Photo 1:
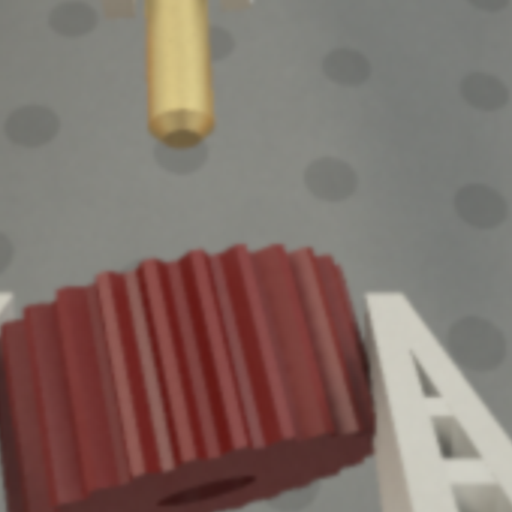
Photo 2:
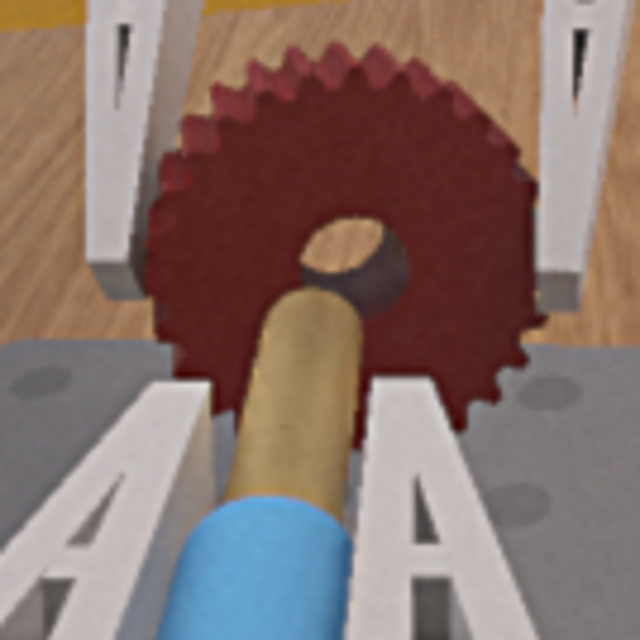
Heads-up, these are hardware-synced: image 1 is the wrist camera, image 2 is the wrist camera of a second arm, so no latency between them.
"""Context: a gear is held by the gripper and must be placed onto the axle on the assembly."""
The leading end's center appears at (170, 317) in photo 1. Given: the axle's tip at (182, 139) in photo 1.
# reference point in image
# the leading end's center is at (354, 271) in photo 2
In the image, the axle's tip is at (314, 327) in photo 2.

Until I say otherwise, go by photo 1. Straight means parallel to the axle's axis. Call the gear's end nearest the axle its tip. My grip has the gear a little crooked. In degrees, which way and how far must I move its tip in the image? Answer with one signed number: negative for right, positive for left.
-10°

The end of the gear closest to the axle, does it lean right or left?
It leans left.

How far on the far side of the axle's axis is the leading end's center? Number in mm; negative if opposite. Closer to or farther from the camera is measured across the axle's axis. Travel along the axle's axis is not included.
3

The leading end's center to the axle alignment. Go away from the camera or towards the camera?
Towards

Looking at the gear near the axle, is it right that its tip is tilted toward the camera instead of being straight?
Yes

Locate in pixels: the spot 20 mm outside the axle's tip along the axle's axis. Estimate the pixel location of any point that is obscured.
(188, 293)

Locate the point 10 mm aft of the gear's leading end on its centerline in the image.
(188, 405)

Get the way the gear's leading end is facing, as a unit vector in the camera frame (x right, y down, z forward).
[-0.25, -0.85, 0.46]

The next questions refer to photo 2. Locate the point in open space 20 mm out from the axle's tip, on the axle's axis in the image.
(328, 245)

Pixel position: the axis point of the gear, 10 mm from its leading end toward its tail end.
(343, 245)

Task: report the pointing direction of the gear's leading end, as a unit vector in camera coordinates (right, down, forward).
[0.16, 0.15, -0.98]

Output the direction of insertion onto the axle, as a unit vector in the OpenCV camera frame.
[0.00, 0.23, -0.97]

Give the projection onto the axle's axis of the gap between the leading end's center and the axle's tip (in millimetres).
21

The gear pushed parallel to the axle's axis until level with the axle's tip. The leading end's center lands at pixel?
(343, 362)

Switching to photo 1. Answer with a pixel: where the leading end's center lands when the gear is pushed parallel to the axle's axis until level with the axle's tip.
(165, 154)
